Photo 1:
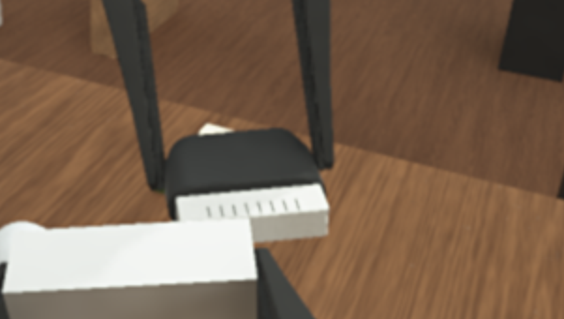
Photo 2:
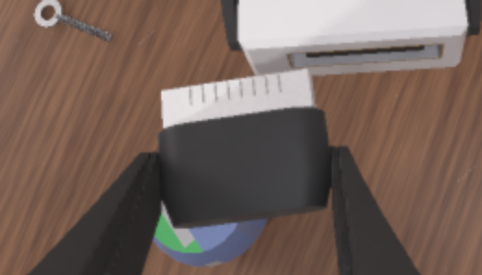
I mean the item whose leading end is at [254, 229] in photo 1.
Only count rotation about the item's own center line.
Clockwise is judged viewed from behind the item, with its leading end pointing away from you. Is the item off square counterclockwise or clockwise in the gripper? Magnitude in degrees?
7 degrees counterclockwise
